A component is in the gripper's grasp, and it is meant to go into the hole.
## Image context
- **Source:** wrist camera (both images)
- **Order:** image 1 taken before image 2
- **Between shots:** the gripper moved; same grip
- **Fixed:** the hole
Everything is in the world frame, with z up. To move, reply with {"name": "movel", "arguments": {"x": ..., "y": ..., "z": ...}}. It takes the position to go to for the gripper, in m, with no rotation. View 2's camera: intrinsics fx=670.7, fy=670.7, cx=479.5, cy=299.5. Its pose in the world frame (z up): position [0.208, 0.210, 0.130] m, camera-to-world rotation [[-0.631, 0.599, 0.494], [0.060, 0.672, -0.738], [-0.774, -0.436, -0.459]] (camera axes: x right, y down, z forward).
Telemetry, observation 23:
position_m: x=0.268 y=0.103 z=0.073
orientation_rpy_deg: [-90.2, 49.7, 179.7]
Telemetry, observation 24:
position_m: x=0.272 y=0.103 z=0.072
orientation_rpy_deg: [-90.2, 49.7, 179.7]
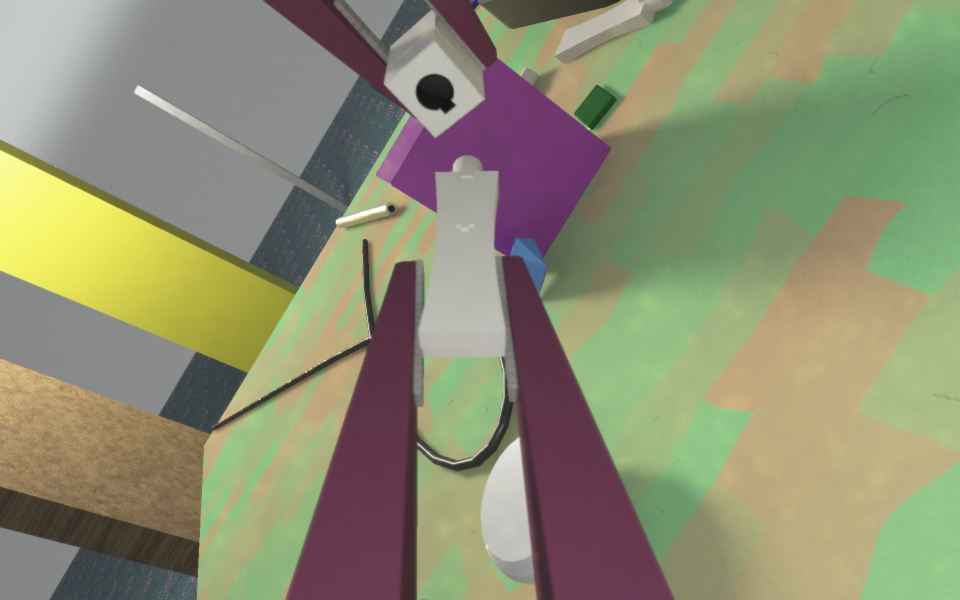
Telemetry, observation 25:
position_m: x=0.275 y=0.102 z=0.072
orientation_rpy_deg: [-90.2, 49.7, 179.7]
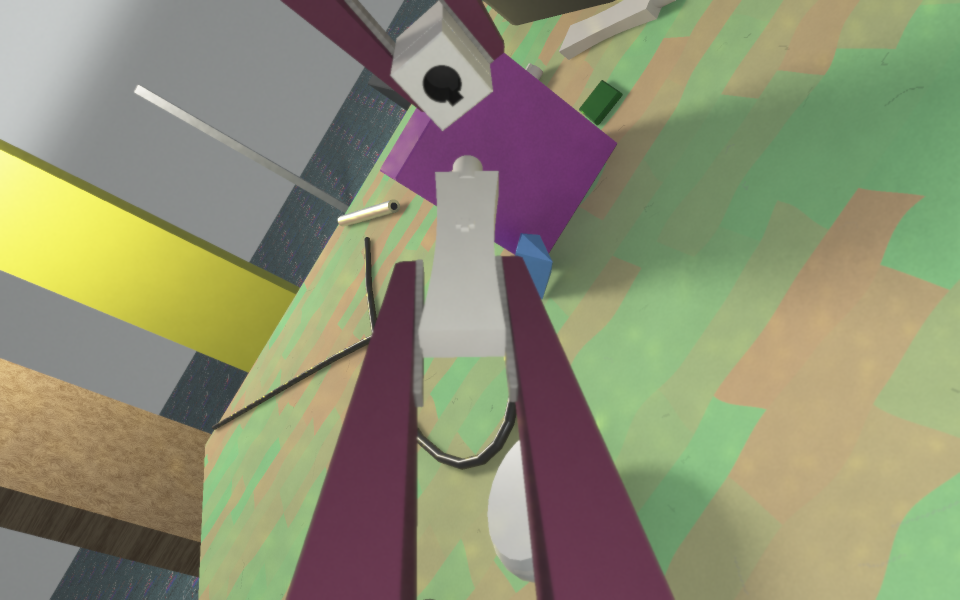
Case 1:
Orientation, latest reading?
[-90.2, 49.7, 179.7]
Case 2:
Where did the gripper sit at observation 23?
x=0.268 y=0.103 z=0.073
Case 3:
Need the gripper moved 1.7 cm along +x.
{"name": "movel", "arguments": {"x": 0.292, "y": 0.102, "z": 0.072}}
